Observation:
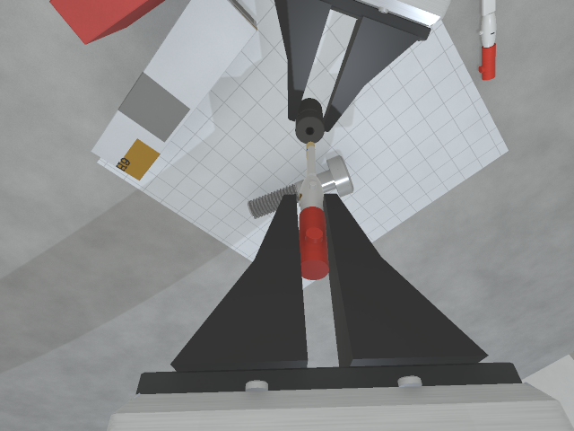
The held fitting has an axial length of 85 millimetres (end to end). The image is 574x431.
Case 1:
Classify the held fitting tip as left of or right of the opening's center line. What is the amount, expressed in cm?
Right, 0.01 cm
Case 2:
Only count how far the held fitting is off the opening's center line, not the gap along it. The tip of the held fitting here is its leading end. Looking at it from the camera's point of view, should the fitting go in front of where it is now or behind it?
behind
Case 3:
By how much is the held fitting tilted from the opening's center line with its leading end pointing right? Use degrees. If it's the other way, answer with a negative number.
0
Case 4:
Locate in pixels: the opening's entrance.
(309, 131)
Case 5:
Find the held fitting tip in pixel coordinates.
(310, 145)
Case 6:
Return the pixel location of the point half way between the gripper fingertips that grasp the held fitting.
(309, 203)
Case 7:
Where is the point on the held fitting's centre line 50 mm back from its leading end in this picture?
(311, 202)
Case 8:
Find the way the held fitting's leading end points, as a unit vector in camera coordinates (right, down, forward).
[0.05, -0.63, 0.77]
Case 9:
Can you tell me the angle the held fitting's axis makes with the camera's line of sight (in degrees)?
27°
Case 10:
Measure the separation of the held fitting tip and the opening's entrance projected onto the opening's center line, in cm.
2.14 cm
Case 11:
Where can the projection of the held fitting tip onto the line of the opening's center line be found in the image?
(310, 148)
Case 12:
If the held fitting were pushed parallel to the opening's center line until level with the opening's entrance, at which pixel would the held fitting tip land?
(309, 128)
